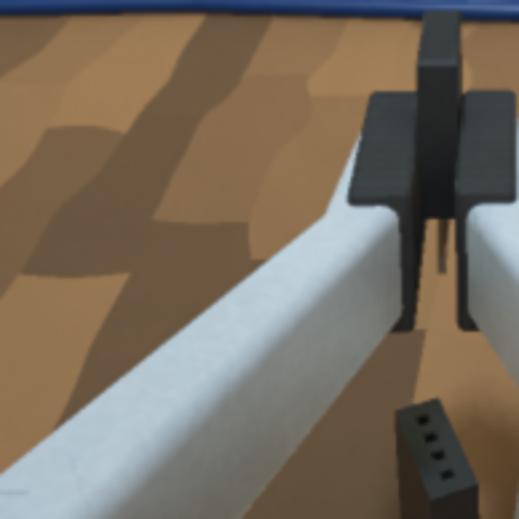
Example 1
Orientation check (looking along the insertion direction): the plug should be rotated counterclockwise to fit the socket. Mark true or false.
True

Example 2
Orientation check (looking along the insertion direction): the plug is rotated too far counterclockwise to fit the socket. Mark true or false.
False

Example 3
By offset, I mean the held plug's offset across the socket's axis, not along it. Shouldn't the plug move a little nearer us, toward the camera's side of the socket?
Yes

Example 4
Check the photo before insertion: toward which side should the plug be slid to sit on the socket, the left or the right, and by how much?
The left, 1.7 mm

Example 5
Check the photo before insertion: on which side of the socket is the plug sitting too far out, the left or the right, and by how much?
The right, 1.7 mm

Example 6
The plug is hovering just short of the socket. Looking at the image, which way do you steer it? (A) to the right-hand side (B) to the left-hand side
B
